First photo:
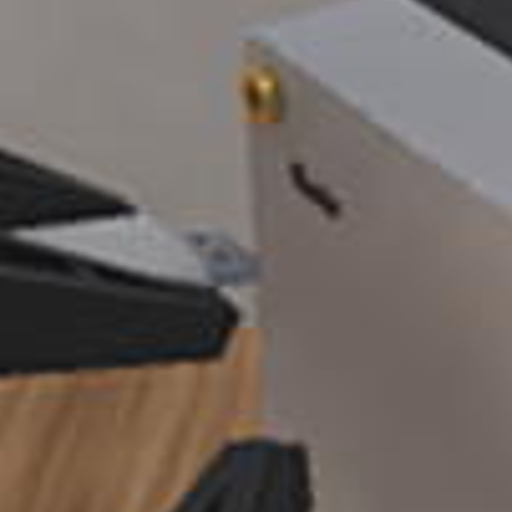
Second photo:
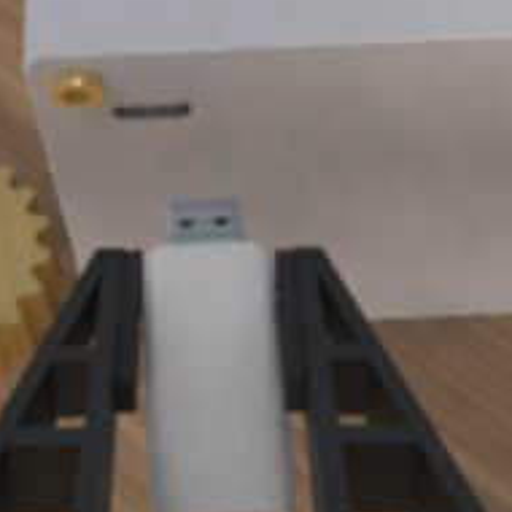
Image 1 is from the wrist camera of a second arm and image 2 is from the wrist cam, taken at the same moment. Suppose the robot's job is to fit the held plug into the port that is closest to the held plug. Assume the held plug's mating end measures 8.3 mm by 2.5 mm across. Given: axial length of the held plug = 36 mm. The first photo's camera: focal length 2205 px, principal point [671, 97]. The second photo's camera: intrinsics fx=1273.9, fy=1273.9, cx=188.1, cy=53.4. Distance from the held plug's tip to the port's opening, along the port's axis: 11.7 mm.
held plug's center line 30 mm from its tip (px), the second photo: [219, 464]
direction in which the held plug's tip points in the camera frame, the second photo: [-0.05, -0.72, 0.69]
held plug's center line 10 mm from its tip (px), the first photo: [143, 269]
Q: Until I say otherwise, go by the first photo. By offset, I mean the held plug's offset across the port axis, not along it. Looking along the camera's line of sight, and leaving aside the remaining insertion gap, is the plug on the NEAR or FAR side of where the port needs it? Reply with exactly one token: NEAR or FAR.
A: NEAR
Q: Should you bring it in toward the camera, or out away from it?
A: Out away from it
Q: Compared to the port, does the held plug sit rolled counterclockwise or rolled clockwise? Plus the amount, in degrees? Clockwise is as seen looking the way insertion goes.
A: clockwise, 1 deg
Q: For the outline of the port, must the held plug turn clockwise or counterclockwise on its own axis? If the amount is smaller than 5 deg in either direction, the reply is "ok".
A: ok
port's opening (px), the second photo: [152, 110]
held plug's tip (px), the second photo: [202, 204]
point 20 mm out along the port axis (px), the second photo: [156, 277]
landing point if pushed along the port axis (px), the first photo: [344, 217]
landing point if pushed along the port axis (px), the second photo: [198, 110]
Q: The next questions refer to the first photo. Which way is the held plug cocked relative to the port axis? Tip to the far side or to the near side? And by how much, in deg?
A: far side, 8 deg
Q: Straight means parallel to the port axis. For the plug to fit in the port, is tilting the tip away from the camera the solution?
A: No
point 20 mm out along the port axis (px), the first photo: [130, 254]
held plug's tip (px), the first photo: [238, 255]
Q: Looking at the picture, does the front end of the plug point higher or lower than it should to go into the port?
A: lower
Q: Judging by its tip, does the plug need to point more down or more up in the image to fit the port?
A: up
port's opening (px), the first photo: [315, 189]
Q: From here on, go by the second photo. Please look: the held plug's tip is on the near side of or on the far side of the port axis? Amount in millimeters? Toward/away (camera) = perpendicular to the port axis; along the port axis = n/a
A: far side, 0.4 mm
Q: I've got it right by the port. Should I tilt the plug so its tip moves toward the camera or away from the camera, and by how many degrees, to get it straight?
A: Tip toward the camera, 13°
